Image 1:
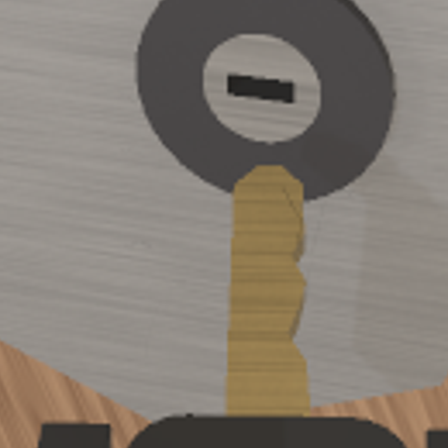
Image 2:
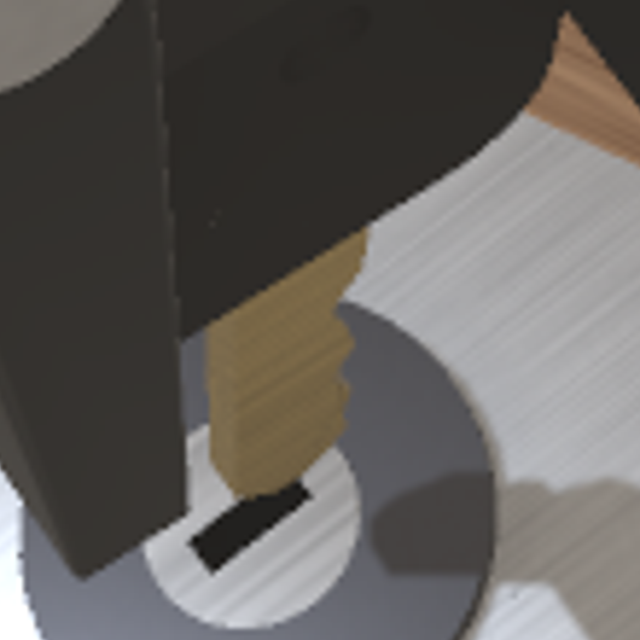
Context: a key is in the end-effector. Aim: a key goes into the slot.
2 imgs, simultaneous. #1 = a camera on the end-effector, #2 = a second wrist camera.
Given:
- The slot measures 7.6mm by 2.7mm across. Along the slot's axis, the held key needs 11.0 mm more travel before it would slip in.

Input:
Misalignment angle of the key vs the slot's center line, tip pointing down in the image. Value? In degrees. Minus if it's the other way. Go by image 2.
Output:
1

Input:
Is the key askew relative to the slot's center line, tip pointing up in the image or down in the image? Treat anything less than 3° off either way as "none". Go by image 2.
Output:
none

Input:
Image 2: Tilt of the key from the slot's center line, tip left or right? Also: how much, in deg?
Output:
left, 15°

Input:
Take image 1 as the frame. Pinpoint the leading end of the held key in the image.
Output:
(270, 174)

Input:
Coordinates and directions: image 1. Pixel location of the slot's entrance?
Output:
(261, 88)

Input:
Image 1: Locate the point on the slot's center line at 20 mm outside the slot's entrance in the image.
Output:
(214, 197)

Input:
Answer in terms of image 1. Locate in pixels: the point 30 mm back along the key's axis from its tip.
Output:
(268, 422)

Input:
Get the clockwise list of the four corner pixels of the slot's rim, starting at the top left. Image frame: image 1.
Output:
(227, 73), (295, 82), (295, 103), (228, 94)

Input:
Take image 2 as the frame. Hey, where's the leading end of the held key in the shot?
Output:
(279, 463)

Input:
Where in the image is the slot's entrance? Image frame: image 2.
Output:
(249, 519)

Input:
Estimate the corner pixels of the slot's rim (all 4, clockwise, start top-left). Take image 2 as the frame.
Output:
(186, 541), (287, 463), (313, 496), (211, 575)

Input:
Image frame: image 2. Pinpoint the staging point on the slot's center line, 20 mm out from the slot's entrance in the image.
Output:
(153, 412)

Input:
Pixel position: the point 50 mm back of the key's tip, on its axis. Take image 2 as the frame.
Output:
(297, 9)

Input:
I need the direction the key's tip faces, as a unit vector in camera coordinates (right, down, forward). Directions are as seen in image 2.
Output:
[0.00, 0.23, 0.97]

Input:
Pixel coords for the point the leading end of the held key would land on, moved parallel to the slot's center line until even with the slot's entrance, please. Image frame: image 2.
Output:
(324, 519)

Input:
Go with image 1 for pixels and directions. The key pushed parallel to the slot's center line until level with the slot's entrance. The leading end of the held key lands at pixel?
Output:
(292, 115)

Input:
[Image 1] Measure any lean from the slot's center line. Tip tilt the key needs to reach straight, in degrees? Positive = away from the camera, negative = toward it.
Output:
+3°

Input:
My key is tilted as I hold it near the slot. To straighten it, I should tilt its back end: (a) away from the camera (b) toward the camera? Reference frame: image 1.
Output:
b
